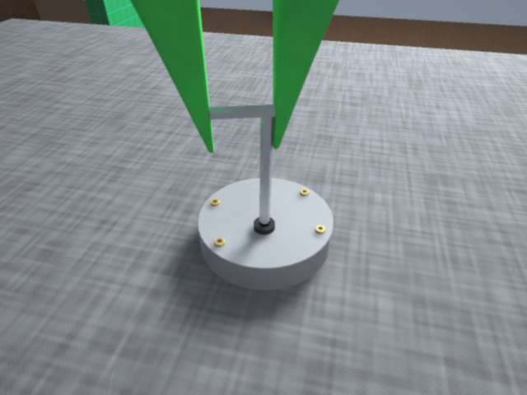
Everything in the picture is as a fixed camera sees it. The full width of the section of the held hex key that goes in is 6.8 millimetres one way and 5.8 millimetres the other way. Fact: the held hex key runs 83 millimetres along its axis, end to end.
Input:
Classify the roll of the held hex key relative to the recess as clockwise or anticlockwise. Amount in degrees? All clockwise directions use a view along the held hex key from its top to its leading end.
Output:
Unclear from this view: probably between 12 degrees clockwise and 21 degrees anticlockwise. I'd look again from closer, or from another side.

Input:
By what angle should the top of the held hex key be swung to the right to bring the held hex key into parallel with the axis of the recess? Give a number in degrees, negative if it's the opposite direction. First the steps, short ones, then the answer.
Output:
Leading end at (264, 220)
50 mm back along its center line: (266, 158)
If it were straight, that would be at (264, 153)
The difference has a component of 1.8 px to the right
At about 1.82 px/mm, that's 1.8 / 1.82 = 1.0 mm
Its top leans asin(1.0 / 50) = 1° that way, so its leading end points to the left
=> -1

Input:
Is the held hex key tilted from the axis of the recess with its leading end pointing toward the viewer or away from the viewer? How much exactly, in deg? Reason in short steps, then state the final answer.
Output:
Leading end at (264, 220)
50 mm back along its center line: (266, 158)
If it were straight, that would be at (264, 153)
The difference has a component of 4.7 px toward the viewer
At about 0.97 px/mm, that's 4.7 / 0.97 = 4.8 mm
Its top leans asin(4.8 / 50) = 6° that way, so its leading end points away from the viewer
=> Away, 6 degrees
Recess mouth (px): (264, 223)
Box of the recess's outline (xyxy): [258, 219, 269, 226]
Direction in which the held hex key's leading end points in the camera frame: [-0.03, 0.71, 0.71]
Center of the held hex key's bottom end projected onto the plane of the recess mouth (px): (264, 223)
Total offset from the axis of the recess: 0.8 mm
